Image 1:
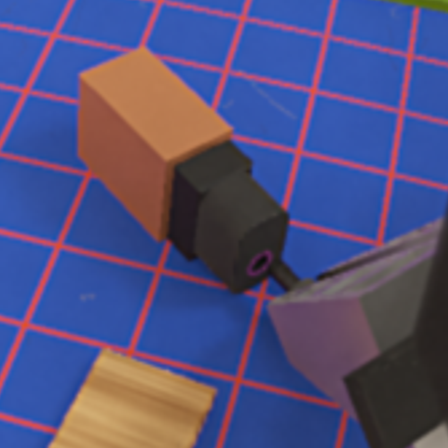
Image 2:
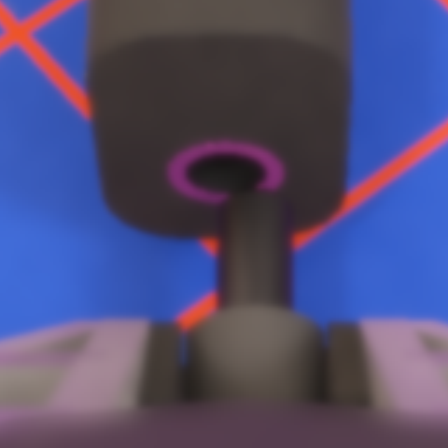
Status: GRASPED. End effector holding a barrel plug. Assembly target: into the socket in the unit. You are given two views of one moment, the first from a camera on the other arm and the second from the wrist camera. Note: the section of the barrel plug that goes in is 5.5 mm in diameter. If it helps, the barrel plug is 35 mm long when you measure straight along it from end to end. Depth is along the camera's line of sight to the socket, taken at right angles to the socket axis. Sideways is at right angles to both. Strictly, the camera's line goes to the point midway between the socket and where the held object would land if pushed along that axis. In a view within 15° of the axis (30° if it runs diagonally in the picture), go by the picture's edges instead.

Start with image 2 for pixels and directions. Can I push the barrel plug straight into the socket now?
No. Shift the barrel plug 2.1 mm left and 1.1 mm away from the camera. Then push it straight in.
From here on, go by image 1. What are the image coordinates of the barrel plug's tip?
(273, 264)
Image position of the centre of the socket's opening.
(259, 263)
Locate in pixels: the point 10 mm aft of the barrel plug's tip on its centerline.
(296, 289)
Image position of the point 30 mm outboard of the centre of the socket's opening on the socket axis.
(331, 338)
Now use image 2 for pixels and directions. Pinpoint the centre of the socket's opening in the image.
(226, 173)
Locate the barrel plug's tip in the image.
(255, 200)
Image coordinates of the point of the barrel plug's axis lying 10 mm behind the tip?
(254, 325)
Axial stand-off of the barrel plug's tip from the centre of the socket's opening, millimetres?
2.9 mm
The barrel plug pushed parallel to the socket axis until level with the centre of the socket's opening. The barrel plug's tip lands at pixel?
(255, 165)
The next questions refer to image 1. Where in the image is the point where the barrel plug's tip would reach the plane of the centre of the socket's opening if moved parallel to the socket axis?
(266, 257)
